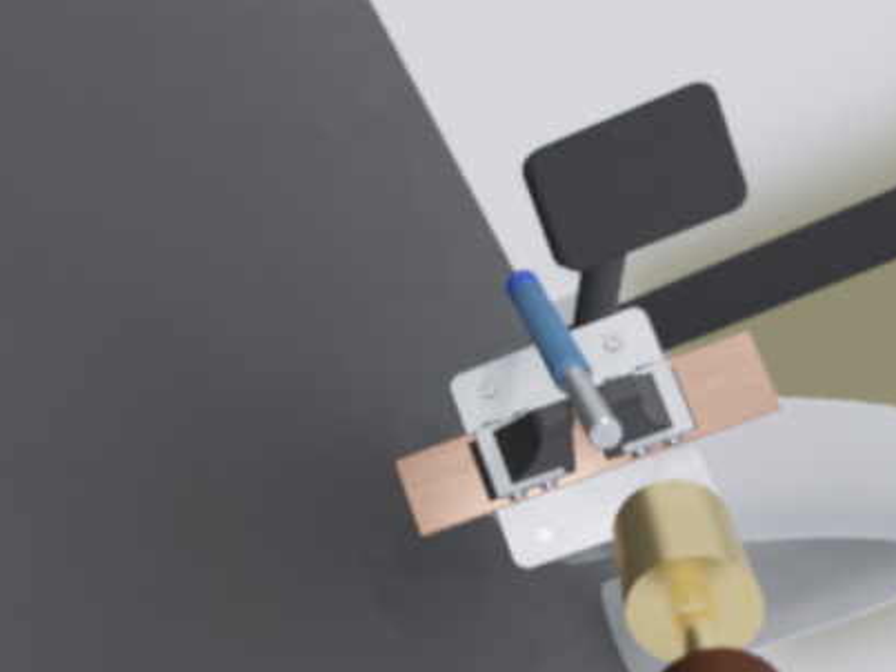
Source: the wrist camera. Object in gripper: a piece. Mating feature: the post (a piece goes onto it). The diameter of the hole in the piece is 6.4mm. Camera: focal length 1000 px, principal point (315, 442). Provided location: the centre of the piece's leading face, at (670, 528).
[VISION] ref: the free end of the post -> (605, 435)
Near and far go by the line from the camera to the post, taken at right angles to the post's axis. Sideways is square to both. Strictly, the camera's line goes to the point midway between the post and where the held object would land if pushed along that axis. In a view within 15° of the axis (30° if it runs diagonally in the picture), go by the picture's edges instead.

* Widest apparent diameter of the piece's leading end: 120 px
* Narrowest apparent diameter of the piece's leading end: 98 px
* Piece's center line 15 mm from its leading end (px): (686, 586)
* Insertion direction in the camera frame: [0.02, -0.45, 0.89]
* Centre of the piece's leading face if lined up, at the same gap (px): (663, 541)
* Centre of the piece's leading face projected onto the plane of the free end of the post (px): (610, 423)
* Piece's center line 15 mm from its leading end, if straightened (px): (705, 589)
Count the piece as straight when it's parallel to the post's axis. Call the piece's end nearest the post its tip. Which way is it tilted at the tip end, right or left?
right
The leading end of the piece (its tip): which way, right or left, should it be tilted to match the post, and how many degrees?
Left, 7°
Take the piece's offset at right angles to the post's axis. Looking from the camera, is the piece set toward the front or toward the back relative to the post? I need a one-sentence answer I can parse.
It is set toward the front.
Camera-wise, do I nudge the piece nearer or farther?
farther
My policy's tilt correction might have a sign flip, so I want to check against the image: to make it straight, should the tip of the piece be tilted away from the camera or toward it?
The tip should be tilted toward the camera.
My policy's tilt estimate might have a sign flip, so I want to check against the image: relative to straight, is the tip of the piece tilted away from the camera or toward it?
The tip is tilted away from the camera.
